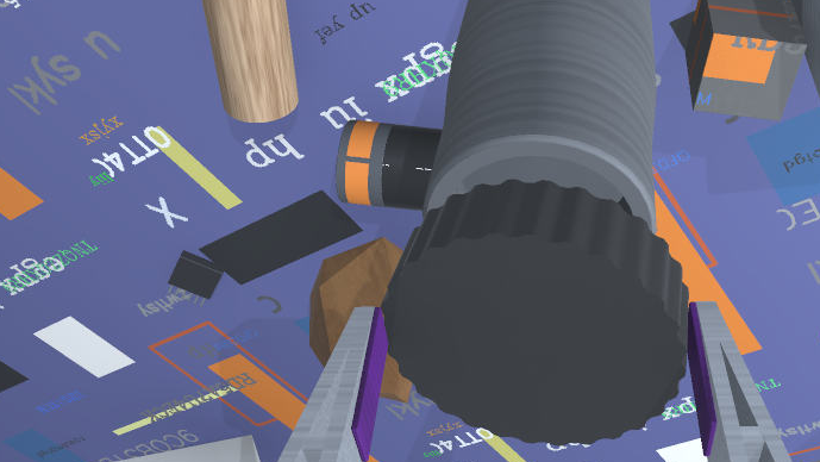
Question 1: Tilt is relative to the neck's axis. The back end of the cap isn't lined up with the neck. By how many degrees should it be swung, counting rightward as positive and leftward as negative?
+6°
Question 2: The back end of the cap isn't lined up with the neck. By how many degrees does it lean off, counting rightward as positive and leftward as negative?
-6°
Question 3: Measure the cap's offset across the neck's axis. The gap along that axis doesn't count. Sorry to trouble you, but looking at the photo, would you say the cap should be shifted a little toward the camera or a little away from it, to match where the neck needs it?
toward
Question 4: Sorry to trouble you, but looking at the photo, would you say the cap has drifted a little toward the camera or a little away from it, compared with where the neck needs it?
away
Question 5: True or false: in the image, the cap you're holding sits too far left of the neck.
False
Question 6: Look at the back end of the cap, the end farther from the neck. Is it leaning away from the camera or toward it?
Toward it
